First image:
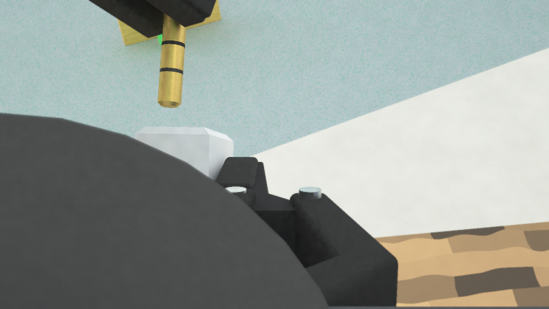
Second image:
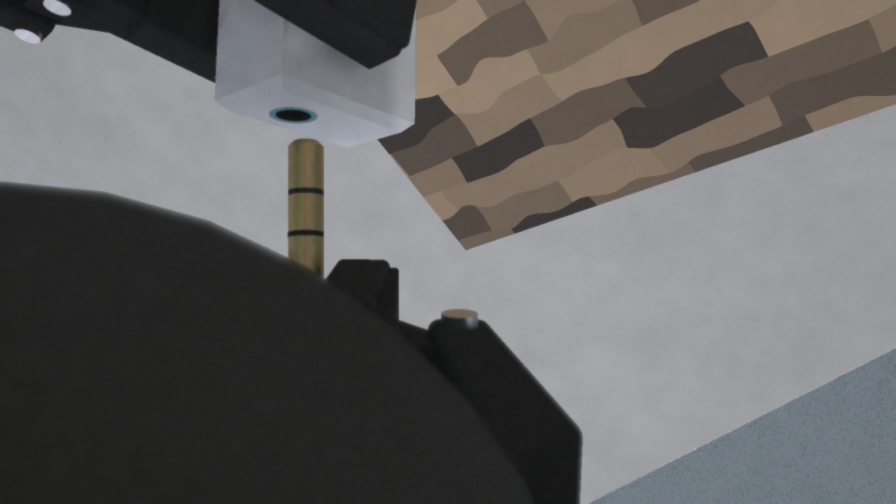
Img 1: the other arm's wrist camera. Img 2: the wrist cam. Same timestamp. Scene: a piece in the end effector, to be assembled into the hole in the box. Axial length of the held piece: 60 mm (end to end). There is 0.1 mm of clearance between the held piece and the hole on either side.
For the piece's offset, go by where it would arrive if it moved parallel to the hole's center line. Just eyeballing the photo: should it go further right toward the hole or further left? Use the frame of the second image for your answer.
It should go further left.
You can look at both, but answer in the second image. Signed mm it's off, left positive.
-2.4 mm
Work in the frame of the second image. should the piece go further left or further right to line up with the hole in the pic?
further left
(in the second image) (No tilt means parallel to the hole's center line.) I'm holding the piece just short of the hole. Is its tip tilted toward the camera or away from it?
Toward the camera.
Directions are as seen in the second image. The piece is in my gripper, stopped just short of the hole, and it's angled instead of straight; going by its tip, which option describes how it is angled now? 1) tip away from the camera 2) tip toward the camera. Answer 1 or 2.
2
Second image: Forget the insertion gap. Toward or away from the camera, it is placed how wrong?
Too much toward the camera
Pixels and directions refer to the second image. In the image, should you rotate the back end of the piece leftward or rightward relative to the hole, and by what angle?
Leftward, 2°
